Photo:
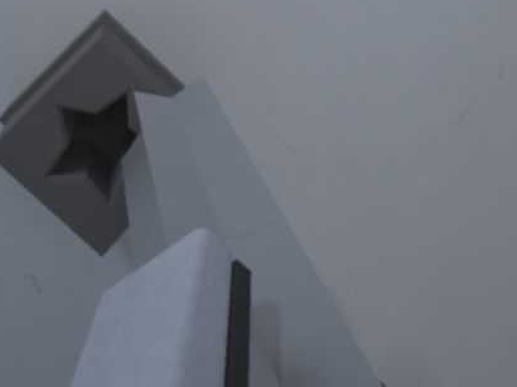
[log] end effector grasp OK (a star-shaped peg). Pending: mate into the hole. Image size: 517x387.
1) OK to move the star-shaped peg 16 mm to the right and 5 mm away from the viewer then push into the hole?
No. That move goes the wrong way. Swing the star-shaped peg's rear end 2 degrees to the left and 8 degrees toward the viewer, pivoting on its tip. Shift the star-shaped peg 16 mm to the left and 5 mm away from the viewer. Then guide it straight in.
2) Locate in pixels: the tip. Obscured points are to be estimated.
(175, 129)
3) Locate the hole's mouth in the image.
(101, 145)
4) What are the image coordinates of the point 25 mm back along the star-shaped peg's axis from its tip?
(198, 193)
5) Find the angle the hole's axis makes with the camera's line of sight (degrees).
17 degrees
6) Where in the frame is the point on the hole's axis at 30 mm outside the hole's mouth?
(95, 200)
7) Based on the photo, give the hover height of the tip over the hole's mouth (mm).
15 mm
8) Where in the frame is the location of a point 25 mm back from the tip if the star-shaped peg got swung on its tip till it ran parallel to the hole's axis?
(189, 172)
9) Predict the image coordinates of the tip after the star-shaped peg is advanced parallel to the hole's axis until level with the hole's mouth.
(169, 110)
